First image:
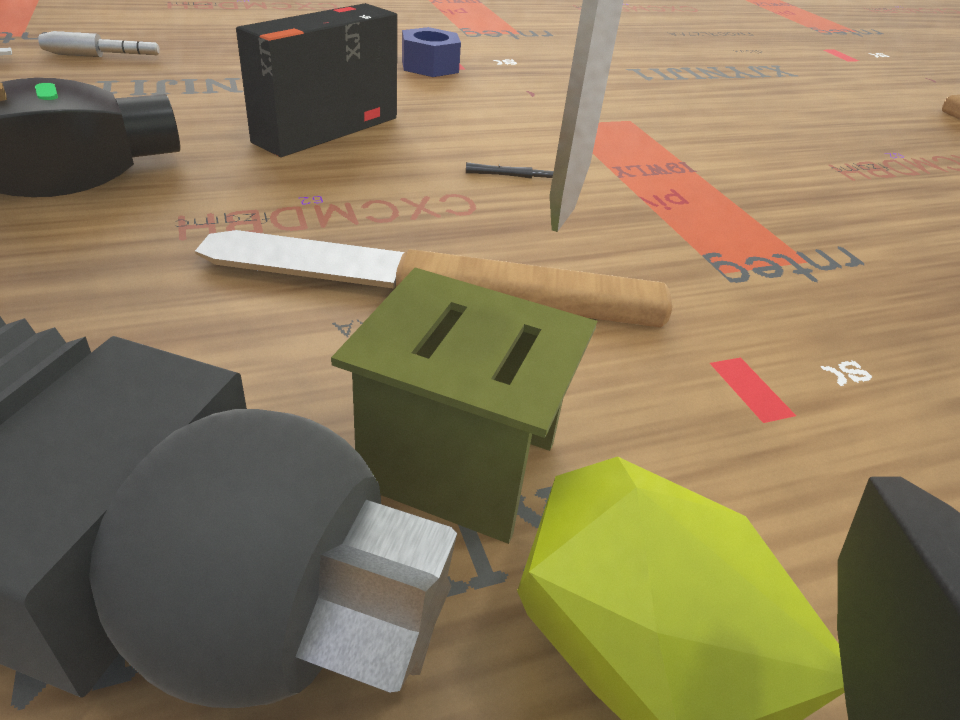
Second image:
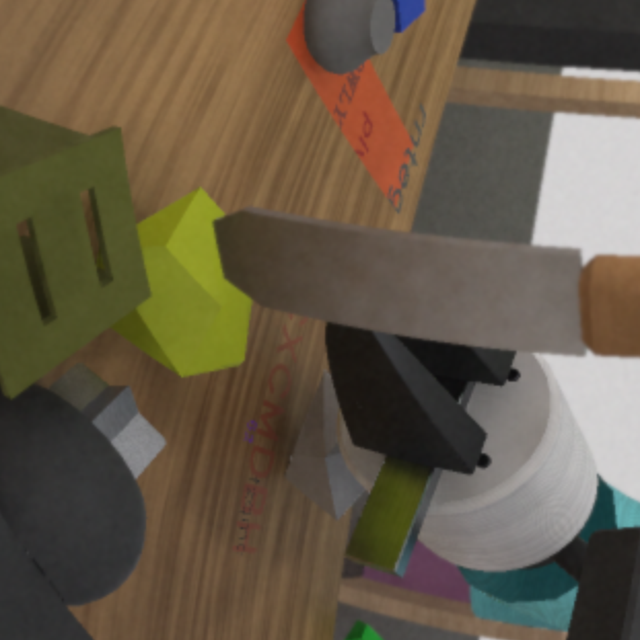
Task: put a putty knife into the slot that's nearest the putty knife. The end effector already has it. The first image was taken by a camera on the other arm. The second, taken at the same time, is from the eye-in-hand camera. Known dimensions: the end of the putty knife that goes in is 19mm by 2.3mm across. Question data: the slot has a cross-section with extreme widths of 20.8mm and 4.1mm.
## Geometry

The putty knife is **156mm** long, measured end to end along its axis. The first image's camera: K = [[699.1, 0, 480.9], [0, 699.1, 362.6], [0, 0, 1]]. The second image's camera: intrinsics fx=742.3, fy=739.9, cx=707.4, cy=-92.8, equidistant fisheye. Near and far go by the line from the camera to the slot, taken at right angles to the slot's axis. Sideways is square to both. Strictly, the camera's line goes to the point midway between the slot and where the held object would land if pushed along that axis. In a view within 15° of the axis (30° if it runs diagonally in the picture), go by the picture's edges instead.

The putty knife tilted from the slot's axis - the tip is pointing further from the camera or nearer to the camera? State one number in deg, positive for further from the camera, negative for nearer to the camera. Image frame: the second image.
1
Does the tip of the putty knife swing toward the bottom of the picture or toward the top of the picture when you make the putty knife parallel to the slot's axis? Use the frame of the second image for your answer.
Up
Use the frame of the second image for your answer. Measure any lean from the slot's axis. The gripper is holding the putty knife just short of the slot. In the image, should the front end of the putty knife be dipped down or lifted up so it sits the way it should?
up
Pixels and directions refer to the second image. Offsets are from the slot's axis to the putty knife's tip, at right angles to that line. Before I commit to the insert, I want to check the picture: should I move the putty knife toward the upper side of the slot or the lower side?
Move it toward the lower side in the picture.
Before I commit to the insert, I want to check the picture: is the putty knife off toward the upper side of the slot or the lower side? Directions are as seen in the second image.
It's off toward the upper side in the picture.
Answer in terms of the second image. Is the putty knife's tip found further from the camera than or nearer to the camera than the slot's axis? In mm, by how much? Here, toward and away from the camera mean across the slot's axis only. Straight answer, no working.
Further, 0.5 mm
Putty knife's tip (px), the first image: (563, 219)
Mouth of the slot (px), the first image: (517, 352)
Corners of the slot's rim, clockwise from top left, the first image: (524, 324), (541, 329), (509, 385), (490, 379)
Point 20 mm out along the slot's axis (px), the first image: (529, 272)
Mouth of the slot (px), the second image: (96, 238)
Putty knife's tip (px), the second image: (219, 249)
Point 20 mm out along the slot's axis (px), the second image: (169, 265)
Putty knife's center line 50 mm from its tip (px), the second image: (479, 295)
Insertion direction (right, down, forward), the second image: [-1.00, -0.05, 0.00]
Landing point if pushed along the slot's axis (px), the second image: (104, 211)
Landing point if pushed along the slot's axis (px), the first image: (540, 346)
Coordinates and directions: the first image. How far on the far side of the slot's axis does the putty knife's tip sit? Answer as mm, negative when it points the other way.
3.5
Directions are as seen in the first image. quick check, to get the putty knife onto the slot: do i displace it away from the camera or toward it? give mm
toward the camera, 3.5 mm
